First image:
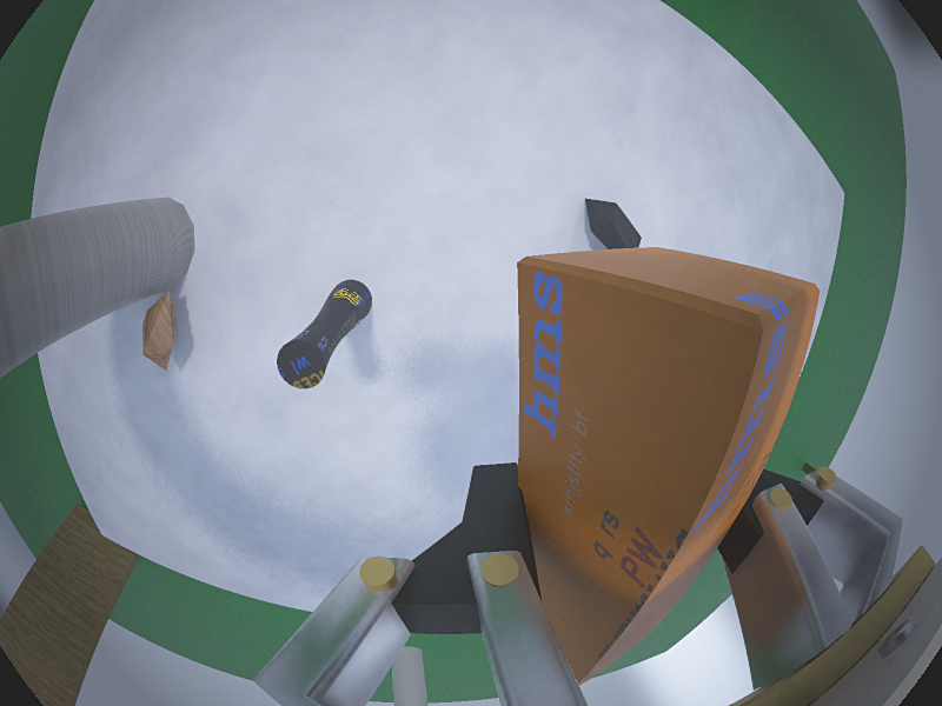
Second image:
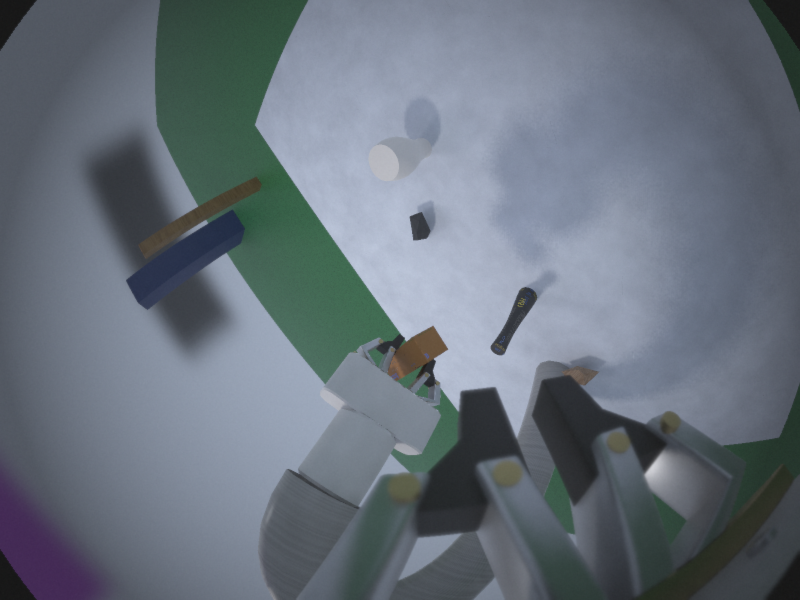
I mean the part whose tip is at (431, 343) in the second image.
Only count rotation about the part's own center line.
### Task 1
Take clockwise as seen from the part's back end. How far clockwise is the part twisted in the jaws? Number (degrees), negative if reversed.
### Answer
-25.0
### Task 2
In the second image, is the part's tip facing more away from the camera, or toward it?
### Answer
Toward
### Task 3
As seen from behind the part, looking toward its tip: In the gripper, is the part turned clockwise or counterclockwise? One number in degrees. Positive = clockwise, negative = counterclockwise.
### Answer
-25.0
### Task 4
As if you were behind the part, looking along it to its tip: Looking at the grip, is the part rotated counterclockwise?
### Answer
Yes
